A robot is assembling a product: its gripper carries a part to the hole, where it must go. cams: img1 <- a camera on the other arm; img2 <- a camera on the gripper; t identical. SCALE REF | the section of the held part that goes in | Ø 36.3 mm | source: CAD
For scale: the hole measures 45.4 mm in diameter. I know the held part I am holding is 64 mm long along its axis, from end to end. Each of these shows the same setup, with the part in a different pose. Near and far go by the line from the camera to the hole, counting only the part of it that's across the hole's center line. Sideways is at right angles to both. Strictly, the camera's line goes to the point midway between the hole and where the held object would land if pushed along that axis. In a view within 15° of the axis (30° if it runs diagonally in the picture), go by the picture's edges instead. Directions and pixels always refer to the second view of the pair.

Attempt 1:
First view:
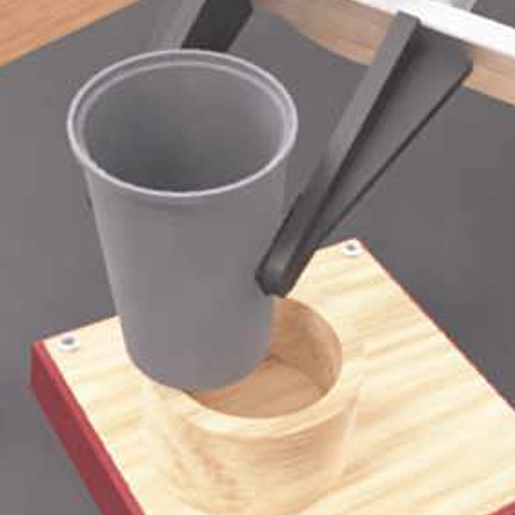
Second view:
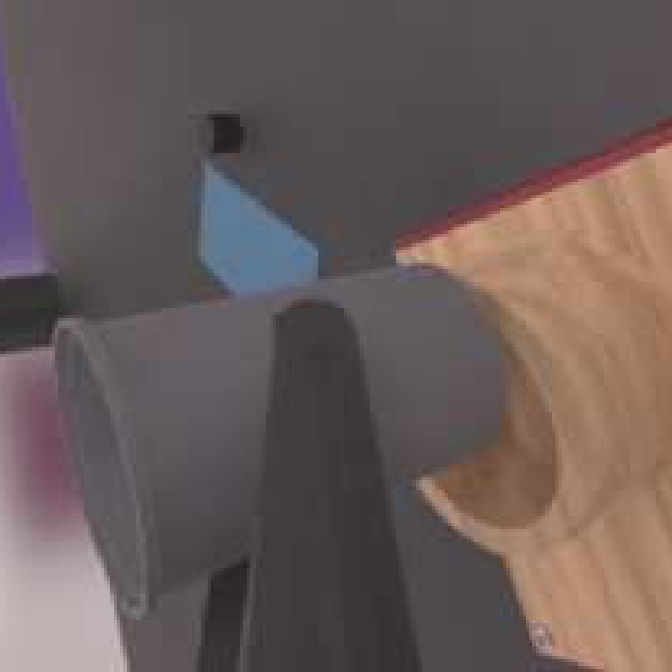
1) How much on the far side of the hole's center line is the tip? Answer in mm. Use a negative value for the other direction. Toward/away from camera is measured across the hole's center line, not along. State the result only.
-9

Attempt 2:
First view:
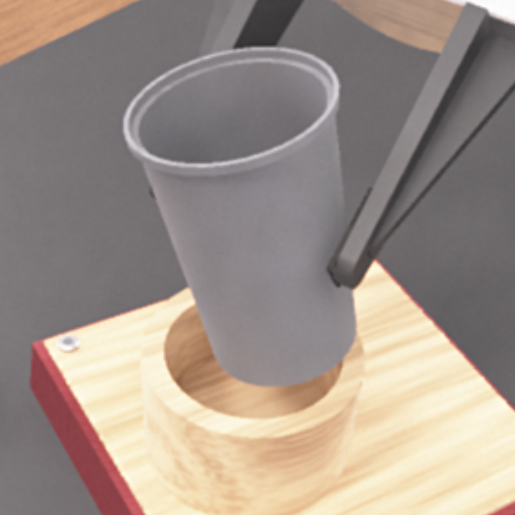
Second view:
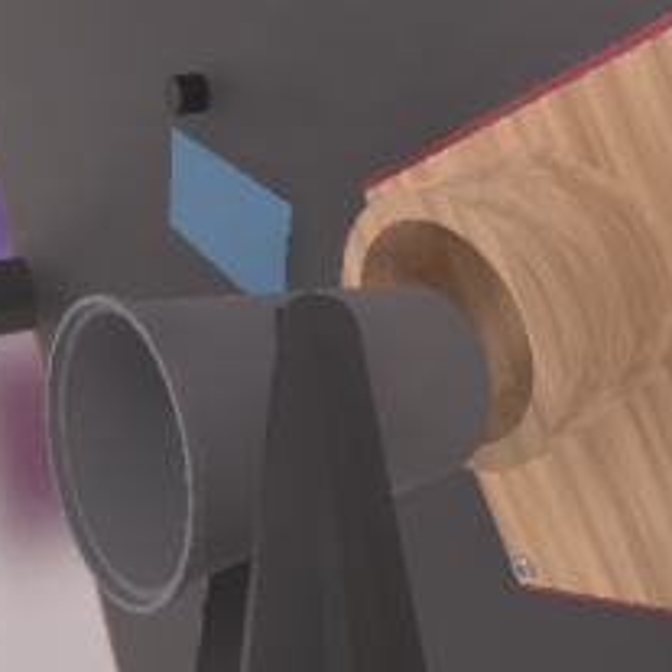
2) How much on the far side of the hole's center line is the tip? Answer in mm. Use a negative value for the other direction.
5

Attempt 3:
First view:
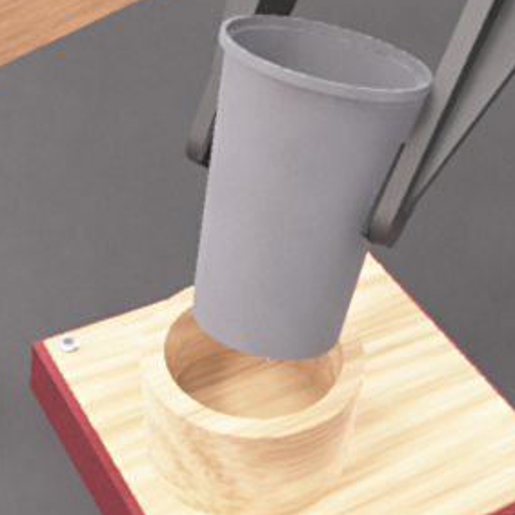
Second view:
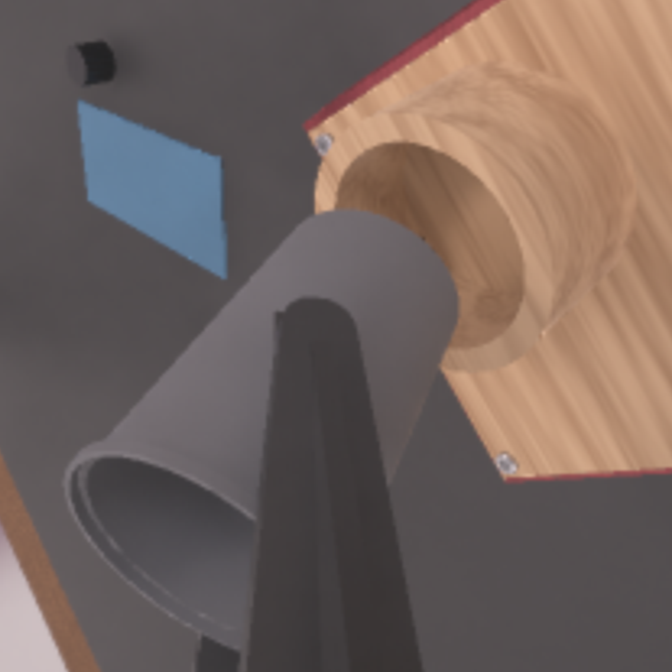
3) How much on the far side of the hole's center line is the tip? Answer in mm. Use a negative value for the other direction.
4

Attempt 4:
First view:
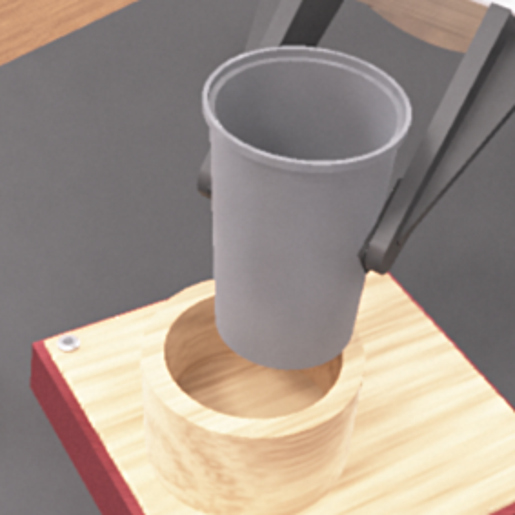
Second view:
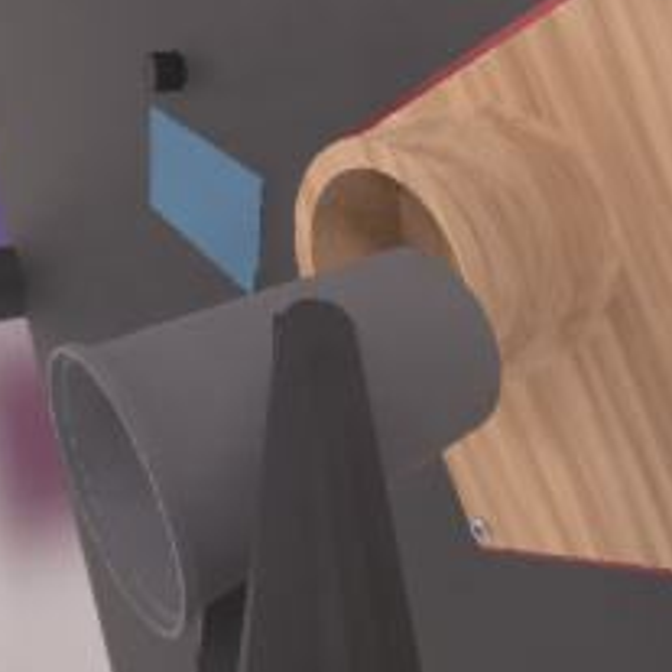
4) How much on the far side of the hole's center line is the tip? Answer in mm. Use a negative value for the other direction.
-5

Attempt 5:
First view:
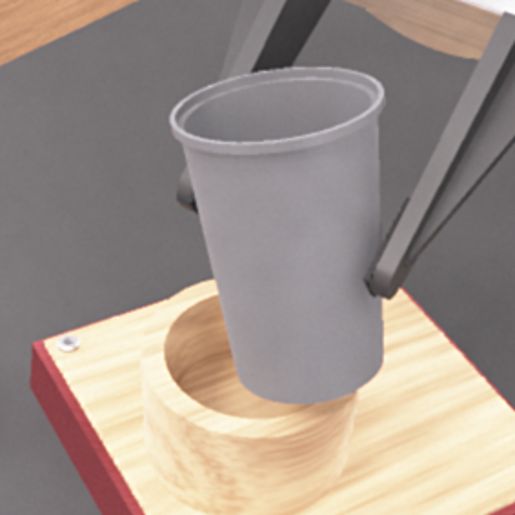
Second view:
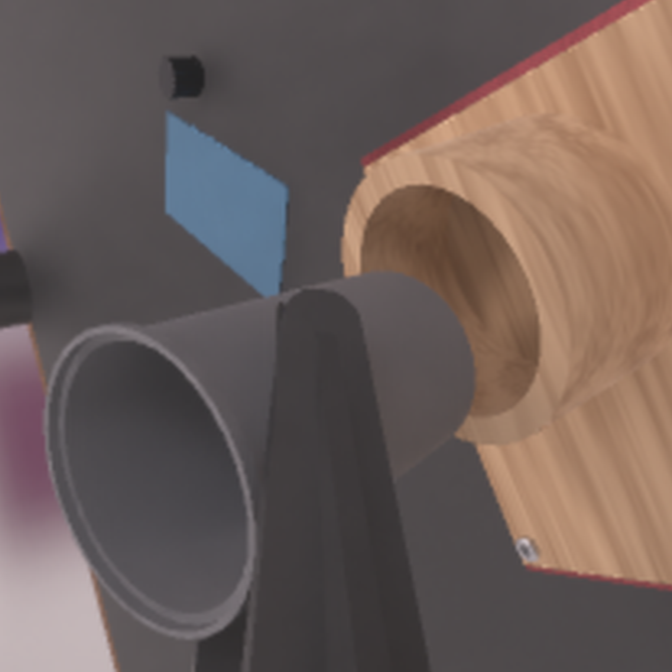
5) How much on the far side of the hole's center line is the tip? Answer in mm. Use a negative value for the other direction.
14
